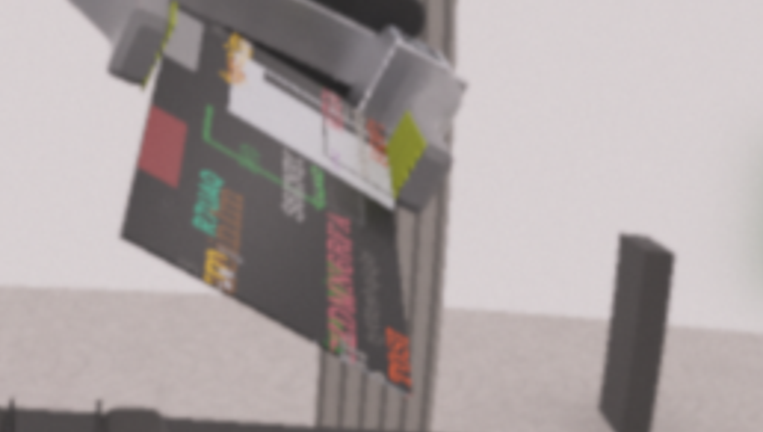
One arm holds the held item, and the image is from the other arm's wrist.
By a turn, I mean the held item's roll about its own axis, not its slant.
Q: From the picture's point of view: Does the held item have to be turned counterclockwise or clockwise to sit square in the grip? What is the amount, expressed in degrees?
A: 6.8° counterclockwise
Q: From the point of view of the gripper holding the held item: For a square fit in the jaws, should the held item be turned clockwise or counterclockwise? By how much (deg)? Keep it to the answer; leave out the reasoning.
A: 6.8° clockwise
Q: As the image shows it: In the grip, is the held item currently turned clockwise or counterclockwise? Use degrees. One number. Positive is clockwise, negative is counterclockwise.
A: +6.8
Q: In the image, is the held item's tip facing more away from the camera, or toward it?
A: Toward
